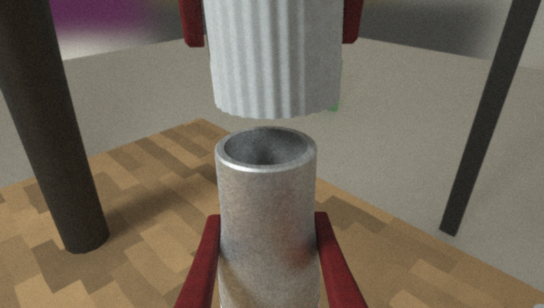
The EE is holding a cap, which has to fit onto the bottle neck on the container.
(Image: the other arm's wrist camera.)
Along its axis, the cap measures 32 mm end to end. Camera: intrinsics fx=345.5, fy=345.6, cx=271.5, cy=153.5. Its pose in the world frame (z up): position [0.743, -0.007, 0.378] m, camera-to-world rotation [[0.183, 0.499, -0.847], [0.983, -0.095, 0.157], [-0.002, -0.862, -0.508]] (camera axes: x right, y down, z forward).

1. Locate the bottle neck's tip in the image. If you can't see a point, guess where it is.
[265, 144]
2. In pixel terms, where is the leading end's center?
[277, 96]
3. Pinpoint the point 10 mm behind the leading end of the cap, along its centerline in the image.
[274, 45]
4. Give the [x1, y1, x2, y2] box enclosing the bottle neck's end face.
[214, 125, 317, 170]
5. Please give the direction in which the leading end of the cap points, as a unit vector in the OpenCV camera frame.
[0.05, 0.89, 0.45]
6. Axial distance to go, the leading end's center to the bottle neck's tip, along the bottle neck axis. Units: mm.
7 mm
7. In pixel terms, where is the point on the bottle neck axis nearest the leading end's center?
[265, 110]
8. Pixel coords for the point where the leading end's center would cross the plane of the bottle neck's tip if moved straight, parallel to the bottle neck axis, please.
[277, 128]
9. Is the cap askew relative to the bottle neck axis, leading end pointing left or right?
right
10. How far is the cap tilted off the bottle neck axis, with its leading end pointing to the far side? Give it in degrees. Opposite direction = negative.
0
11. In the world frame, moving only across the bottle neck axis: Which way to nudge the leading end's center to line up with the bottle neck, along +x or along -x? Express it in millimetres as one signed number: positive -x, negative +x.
-7
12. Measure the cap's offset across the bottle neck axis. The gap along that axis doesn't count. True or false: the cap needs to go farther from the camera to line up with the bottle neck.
False
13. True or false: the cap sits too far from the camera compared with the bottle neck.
True
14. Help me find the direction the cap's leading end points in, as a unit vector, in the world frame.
[0.07, 0.04, -1.00]
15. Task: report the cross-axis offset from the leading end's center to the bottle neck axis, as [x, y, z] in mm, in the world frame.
[7.2, -3.7, 0.4]
